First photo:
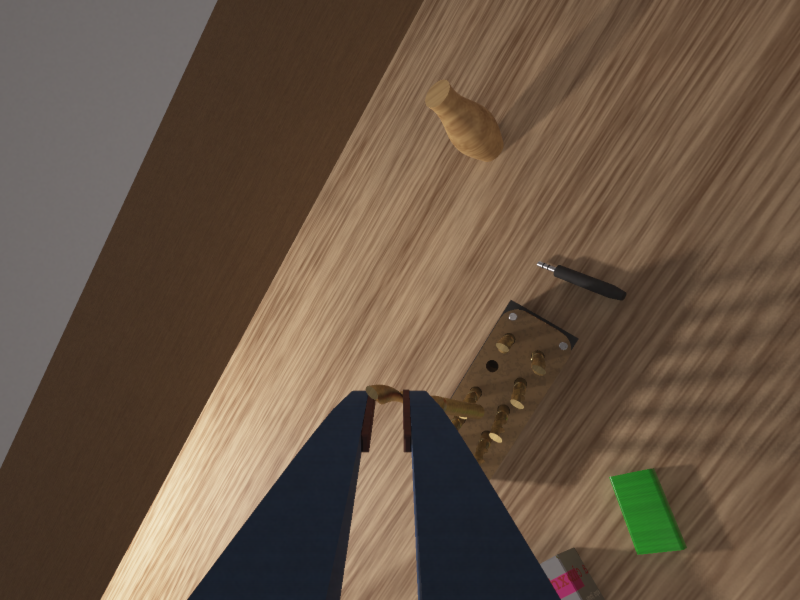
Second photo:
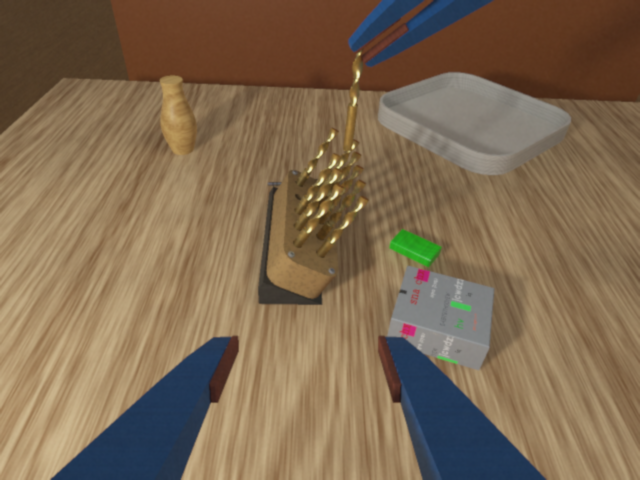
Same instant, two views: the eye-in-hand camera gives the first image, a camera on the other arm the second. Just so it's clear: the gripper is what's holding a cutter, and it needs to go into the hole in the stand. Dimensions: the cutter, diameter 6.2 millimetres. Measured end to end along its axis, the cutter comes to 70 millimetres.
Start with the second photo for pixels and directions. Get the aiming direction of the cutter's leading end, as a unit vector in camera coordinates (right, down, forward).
[-0.07, 0.78, 0.62]
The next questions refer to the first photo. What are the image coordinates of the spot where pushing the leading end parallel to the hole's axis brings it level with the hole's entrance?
[490, 388]
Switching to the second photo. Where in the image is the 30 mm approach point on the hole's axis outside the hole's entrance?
[319, 166]
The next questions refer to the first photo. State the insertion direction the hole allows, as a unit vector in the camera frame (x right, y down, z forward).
[0.29, 0.02, 0.96]
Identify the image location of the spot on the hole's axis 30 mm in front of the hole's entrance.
[486, 373]
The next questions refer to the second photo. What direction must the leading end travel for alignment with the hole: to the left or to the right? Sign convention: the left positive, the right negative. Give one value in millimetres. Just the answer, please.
+9
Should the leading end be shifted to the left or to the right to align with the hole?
Left
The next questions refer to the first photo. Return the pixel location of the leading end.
[478, 412]
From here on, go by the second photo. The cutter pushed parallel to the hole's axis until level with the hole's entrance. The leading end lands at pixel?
[305, 209]
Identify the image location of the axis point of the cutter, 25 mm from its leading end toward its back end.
[351, 113]
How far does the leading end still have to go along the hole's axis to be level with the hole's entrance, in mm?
56 mm
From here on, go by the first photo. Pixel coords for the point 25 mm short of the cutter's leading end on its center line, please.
[447, 406]
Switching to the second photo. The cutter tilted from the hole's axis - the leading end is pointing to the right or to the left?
Right
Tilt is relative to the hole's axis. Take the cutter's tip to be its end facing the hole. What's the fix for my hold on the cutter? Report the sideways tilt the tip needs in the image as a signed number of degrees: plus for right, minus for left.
-26°
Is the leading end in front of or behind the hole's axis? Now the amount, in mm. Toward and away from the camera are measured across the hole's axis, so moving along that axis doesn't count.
9 mm in front
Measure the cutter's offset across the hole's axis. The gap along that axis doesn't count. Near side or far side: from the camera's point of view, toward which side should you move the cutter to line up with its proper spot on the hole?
Far side
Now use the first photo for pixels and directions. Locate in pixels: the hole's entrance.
[492, 366]
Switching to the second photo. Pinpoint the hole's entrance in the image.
[298, 197]
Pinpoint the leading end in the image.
[347, 149]
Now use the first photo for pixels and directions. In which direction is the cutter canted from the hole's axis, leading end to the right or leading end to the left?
Right
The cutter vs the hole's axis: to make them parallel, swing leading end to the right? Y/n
No
